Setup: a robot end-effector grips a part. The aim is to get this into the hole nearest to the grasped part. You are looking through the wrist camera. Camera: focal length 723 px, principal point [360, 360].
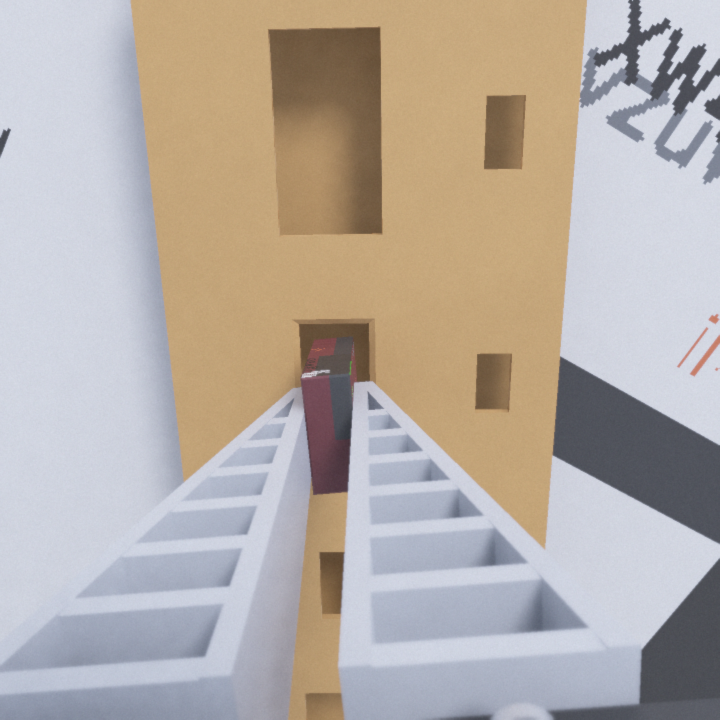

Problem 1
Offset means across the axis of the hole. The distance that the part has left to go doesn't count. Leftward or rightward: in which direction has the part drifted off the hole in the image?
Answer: Rightward
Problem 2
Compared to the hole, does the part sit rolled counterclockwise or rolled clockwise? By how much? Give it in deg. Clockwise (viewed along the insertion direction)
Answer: counterclockwise, 4.1°
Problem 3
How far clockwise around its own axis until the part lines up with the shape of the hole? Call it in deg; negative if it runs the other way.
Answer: 4.1
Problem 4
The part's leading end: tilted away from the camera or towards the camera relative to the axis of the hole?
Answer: away
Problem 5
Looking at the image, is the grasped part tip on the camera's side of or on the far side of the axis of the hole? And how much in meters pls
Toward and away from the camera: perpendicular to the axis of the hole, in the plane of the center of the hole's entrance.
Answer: camera's side, 0.0013 m
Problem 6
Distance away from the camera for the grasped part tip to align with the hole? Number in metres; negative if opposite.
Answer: 0.0013
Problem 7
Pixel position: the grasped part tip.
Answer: [338, 385]
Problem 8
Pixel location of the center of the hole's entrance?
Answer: [335, 385]
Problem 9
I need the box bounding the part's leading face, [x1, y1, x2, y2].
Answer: [314, 336, 361, 432]
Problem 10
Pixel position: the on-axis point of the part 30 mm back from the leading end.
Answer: [332, 427]
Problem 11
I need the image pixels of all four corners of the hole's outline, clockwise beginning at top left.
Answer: [298, 325], [368, 324], [370, 442], [303, 443]
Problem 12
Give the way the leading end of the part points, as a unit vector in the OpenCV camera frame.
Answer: [0.01, -0.21, 0.98]
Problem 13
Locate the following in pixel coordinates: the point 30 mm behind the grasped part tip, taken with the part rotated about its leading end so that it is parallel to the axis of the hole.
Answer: [331, 445]
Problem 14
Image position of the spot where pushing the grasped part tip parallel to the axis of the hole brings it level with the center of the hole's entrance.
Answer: [339, 380]
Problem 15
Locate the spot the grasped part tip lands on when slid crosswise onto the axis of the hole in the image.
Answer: [334, 390]
